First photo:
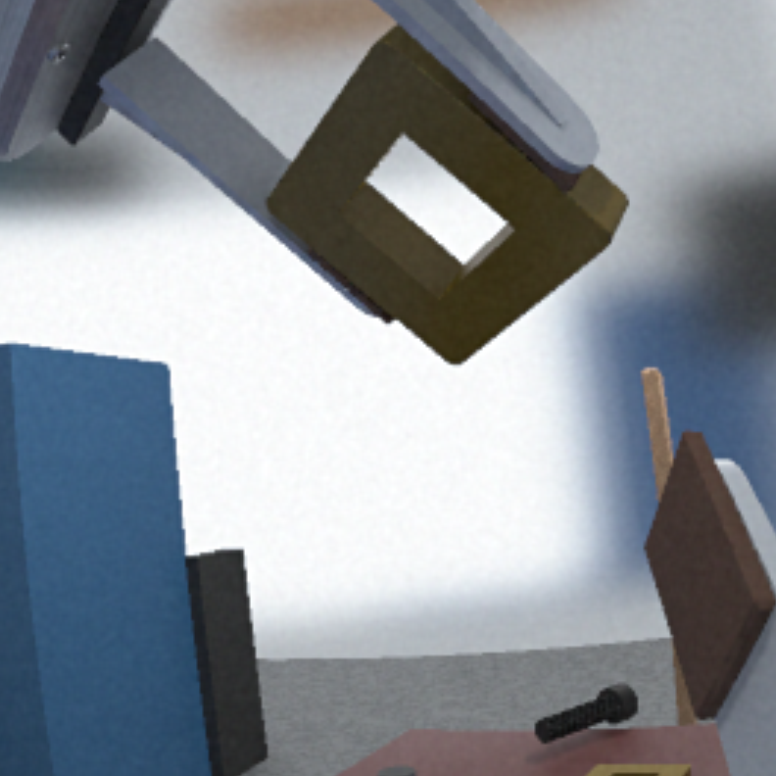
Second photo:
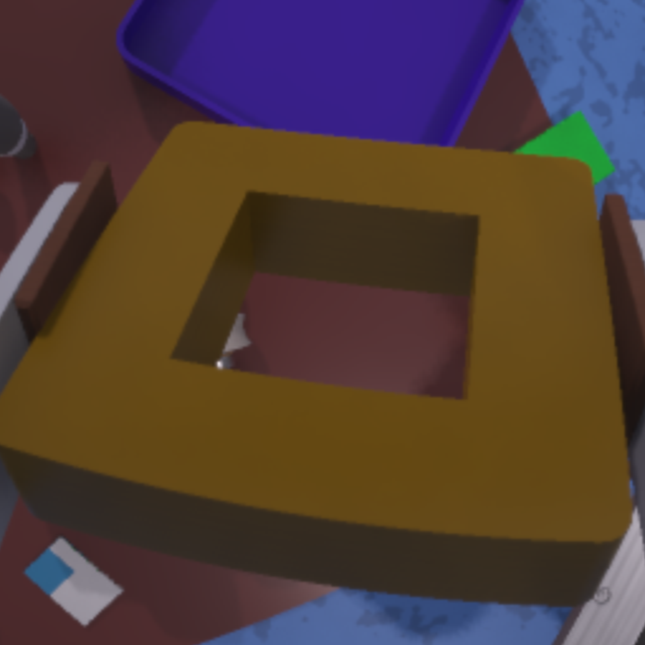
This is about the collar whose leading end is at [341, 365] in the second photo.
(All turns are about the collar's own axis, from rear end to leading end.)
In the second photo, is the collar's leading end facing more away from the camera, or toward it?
Away
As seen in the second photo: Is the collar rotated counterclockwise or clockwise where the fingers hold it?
Clockwise
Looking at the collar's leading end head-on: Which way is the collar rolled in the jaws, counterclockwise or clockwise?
Counterclockwise
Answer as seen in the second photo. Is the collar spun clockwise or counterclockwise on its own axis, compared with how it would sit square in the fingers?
Clockwise
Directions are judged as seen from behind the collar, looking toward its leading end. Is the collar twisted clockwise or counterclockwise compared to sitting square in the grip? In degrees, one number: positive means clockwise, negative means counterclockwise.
5
